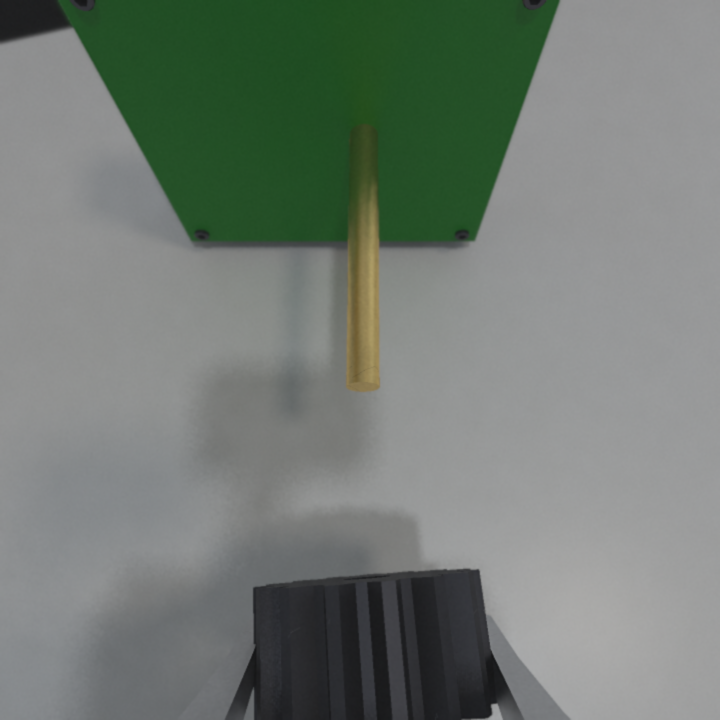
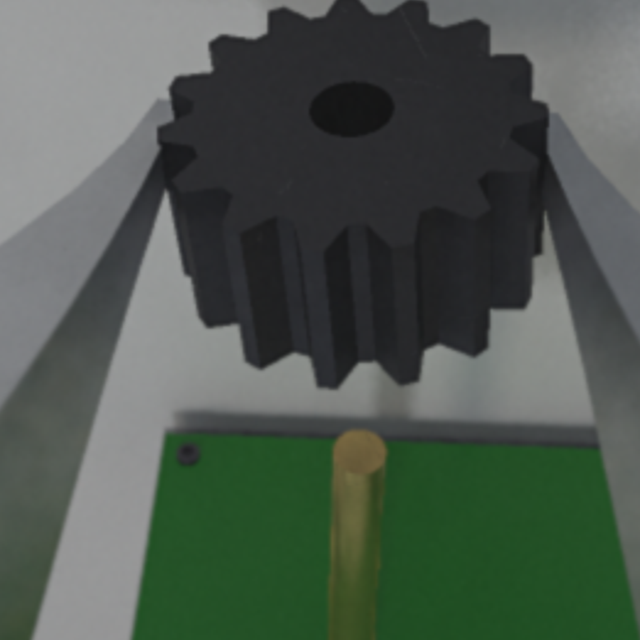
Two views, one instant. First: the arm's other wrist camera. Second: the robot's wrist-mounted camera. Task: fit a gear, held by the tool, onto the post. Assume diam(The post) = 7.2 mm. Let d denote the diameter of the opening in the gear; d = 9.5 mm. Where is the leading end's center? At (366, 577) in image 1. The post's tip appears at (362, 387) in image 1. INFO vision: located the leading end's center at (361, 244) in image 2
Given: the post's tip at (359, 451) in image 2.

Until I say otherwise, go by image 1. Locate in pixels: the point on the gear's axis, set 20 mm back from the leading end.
(375, 696)
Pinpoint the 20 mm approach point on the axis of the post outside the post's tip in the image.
(362, 482)
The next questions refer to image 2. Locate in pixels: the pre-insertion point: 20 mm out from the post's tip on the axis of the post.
(364, 357)
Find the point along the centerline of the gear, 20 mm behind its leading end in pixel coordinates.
(352, 120)
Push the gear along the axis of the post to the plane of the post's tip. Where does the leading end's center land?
(354, 434)
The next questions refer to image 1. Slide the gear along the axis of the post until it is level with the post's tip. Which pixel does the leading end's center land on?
(366, 390)
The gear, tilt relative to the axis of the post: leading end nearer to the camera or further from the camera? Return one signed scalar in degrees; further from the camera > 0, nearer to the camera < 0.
0
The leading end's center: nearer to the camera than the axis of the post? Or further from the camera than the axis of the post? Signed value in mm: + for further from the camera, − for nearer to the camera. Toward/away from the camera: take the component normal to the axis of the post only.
3
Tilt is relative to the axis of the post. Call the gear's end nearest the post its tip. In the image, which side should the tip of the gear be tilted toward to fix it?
Right
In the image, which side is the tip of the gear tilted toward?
Left
